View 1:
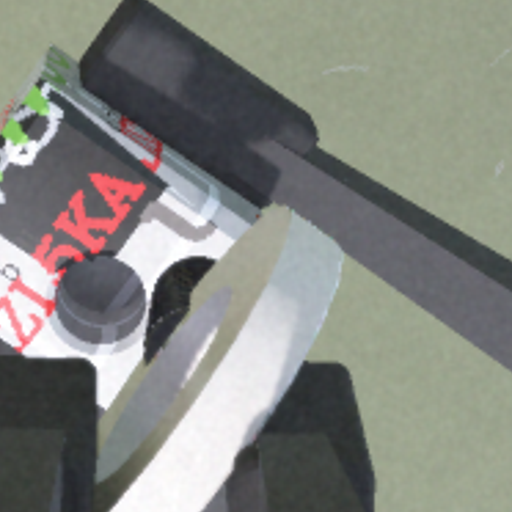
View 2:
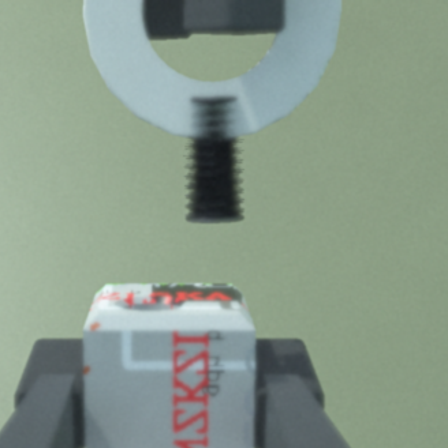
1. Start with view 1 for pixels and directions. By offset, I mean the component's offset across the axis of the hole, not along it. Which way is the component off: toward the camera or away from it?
Toward the camera, 4.5 mm.

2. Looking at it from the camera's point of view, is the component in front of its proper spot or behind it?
front

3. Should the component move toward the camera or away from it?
away

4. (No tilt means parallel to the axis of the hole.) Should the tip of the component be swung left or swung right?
It should be swung left.

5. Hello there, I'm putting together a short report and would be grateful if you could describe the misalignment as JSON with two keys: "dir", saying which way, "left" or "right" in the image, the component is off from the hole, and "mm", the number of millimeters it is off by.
{"dir": "right", "mm": 8.6}

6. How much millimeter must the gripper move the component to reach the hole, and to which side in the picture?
8.6 mm to the left
